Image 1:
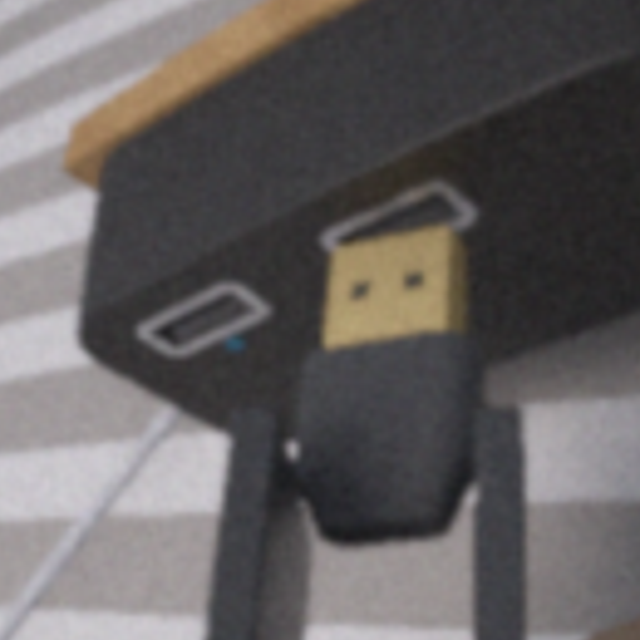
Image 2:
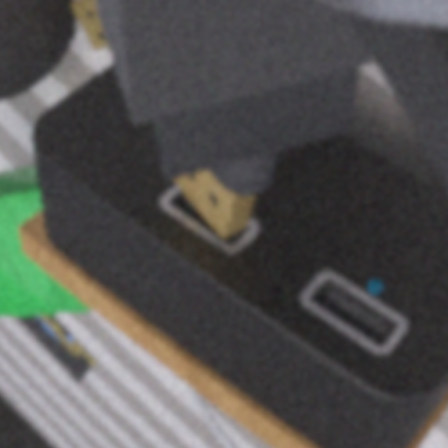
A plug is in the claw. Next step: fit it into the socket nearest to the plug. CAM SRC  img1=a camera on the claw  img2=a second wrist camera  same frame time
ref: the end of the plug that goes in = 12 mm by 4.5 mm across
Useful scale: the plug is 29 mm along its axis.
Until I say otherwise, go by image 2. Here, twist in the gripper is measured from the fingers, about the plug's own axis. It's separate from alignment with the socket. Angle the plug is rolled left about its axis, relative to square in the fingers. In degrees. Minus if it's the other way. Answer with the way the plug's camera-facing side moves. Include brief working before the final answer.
Across its tip, its midline runs from (186, 175) to (236, 232)
Square in the fingers, that would run from (198, 171) to (224, 237)
So it's rolled about 19° right
=> -19
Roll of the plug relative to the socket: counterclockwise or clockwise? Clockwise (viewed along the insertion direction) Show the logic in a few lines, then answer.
Across its tip, its midline runs from (186, 175) to (236, 232)
Matched to the socket, that would run from (179, 179) to (243, 227)
So it's rolled about 13° clockwise
=> Clockwise
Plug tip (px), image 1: (399, 248)
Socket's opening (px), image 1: (398, 227)
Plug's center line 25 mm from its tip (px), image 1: (385, 488)
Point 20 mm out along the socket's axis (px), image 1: (402, 406)
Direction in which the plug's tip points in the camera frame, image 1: [0.02, -0.93, 0.37]
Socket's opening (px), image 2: (209, 214)
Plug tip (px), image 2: (210, 203)
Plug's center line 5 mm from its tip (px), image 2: (214, 182)
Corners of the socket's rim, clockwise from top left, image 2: (166, 202), (187, 183), (253, 227), (231, 248)
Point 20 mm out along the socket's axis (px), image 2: (216, 118)
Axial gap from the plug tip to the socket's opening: 2.5 mm
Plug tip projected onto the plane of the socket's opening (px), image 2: (210, 214)
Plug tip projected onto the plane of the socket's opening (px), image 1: (399, 228)
